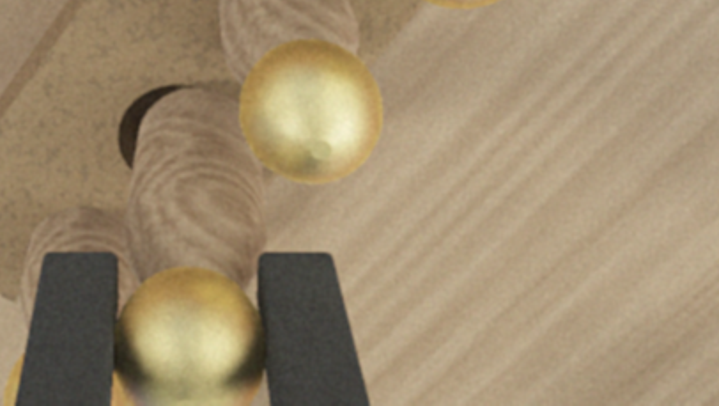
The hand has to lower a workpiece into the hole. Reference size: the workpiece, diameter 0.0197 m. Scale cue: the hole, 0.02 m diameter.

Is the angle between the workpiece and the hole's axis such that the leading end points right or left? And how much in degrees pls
right, 3 degrees
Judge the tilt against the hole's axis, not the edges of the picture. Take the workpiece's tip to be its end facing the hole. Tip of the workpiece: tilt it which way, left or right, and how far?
3° to the left
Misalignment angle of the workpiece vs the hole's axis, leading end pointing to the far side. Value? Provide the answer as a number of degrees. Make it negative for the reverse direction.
3
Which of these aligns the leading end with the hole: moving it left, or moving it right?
left
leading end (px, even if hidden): (198, 141)
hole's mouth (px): (177, 137)
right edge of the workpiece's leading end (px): (256, 140)
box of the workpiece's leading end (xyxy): [141, 89, 256, 191]
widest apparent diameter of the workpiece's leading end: 114 px
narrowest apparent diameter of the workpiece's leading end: 101 px
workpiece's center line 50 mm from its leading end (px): (188, 376)
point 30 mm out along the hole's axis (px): (180, 261)
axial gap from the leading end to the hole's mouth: 2 mm
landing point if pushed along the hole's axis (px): (198, 135)
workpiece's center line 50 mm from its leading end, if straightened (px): (213, 391)
